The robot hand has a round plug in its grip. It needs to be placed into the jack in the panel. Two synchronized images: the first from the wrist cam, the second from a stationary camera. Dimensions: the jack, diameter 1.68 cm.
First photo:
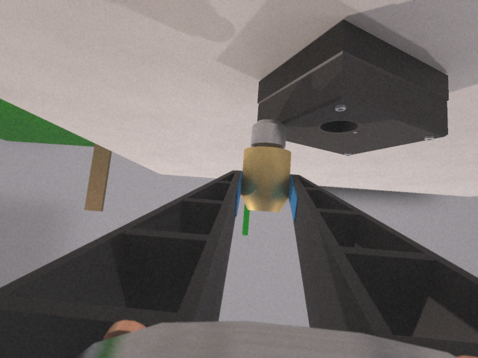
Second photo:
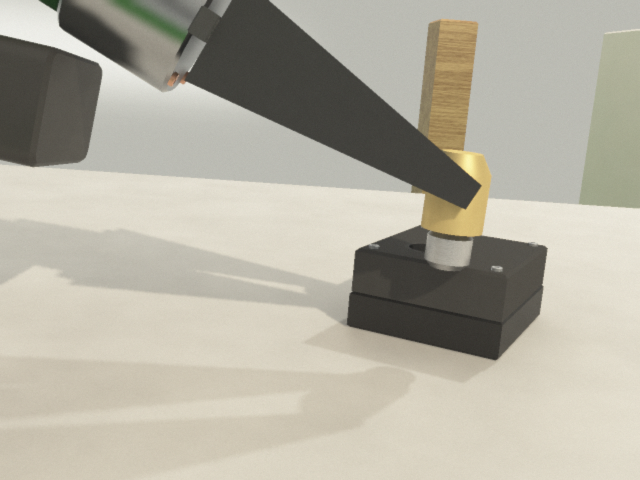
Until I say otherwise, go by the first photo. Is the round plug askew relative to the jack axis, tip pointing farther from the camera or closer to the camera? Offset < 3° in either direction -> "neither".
neither
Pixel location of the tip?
[269, 123]
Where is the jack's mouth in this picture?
[338, 126]
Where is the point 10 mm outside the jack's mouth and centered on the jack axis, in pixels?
[338, 147]
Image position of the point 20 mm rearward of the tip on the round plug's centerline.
[266, 164]
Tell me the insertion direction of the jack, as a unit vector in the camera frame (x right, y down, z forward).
[0.08, -0.99, 0.15]
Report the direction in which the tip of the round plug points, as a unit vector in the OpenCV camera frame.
[0.08, -0.99, 0.11]
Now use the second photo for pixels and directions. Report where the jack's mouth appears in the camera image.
[429, 248]
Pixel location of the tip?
[445, 267]
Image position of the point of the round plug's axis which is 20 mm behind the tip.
[453, 212]
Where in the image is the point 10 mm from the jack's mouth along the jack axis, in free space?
[432, 224]
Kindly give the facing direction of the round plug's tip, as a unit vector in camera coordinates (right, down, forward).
[-0.11, 0.97, 0.21]
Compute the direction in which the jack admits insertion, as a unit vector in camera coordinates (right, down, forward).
[-0.08, 0.98, 0.21]
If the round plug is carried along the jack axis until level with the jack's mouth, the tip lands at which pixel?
[445, 267]
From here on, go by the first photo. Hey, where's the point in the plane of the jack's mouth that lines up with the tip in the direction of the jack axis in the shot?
[269, 122]
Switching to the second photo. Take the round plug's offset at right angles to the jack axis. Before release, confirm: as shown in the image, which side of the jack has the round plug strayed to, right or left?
Right
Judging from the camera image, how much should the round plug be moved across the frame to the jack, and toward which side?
7 mm toward the left
